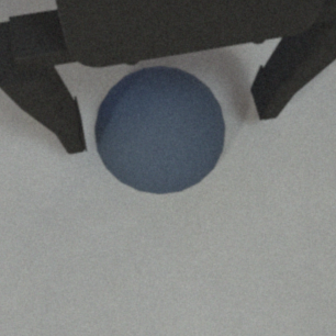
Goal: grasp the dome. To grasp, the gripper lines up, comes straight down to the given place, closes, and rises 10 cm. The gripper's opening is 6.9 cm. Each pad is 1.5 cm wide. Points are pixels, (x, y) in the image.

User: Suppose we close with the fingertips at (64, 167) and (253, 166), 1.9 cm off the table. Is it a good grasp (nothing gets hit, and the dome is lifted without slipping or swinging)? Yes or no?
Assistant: No
